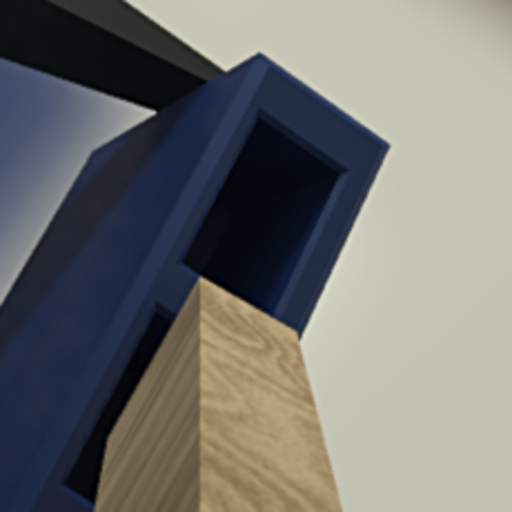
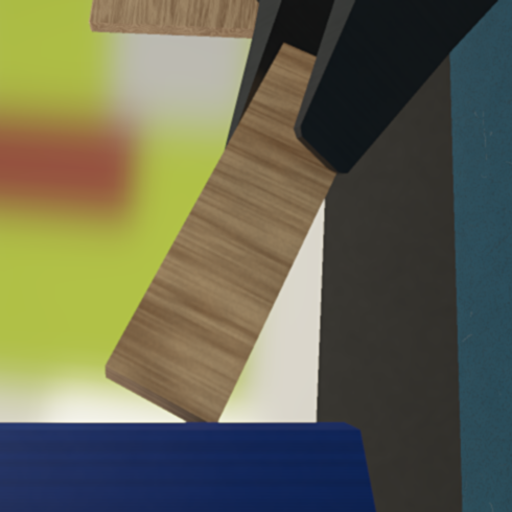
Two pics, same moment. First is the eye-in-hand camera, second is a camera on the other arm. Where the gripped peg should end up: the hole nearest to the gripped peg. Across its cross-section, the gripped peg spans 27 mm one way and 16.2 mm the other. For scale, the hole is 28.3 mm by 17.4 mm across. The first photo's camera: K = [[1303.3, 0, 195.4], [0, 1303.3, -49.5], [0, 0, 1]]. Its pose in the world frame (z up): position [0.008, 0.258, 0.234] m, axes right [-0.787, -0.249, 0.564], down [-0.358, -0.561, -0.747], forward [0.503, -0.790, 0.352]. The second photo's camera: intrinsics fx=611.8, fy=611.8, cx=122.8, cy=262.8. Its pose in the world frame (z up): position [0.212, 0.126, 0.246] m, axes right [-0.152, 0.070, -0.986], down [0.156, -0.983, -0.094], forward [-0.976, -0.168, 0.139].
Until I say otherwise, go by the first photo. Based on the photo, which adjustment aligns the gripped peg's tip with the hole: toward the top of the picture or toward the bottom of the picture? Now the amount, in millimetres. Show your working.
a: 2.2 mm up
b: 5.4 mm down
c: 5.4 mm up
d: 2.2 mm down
Leading end at (202, 384), hole at (160, 425)
Gap along the axis ≈ 8.2 mm
Pushed straight in, it lands at (181, 386)
Its miss has a component of 37.8 px toward the top of the picture
Scale that way ≈ 7.06 px/mm
Offset = 37.8 / 7.06 = 5.4 mm
Final answer: b
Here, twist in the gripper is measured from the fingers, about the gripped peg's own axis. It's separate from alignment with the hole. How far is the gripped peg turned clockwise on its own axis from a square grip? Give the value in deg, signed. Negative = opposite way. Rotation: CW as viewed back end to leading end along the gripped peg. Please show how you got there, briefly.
Across its leading end, its midline runs from (154, 357) to (250, 412)
Square in the fingers, that would run from (146, 385) to (257, 384)
So it's rolled about 30° clockwise
Final answer: 30
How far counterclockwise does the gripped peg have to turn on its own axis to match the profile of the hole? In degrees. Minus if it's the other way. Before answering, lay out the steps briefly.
Across its leading end, its midline runs from (154, 357) to (250, 412)
Matched to the hole, that would run from (156, 354) to (248, 415)
So it's rolled about 4° counterclockwise
Final answer: -4
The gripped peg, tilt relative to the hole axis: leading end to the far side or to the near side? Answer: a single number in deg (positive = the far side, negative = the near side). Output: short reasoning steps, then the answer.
Leading end at (202, 384)
30 mm back along its center line: (202, 465)
If it were straight, that would be at (295, 377)
The difference has a component of 83.3 px to the near side
At about 7.31 px/mm, that's 83.3 / 7.31 = 11.4 mm
Its back end leans asin(11.4 / 30) = 22° that way, so its leading end points to the far side
Final answer: 22
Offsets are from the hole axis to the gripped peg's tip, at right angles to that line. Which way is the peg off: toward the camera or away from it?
Away from the camera, 3.5 mm.
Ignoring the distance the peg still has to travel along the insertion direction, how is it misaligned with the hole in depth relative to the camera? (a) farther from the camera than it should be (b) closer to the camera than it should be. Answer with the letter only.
a
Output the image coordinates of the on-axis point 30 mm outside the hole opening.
(244, 424)
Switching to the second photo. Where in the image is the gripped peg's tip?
(157, 400)
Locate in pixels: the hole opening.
(187, 436)
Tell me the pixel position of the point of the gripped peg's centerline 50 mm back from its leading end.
(247, 223)
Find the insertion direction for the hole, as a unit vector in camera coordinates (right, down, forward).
[0.00, 0.87, -0.50]
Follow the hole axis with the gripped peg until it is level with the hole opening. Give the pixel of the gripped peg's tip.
(158, 436)
